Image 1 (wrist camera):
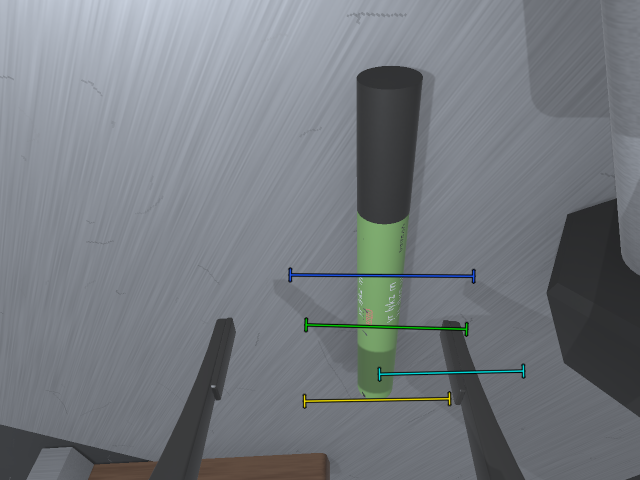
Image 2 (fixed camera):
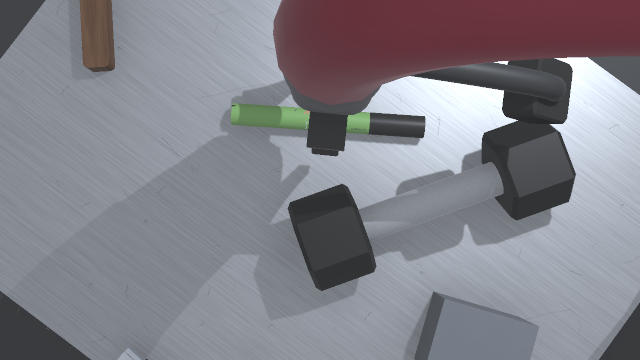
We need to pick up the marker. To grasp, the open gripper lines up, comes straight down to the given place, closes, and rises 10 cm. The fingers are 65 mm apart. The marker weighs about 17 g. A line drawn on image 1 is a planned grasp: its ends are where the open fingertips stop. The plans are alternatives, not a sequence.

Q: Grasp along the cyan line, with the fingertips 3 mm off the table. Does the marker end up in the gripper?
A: No.

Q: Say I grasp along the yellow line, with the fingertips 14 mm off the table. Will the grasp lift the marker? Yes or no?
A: No
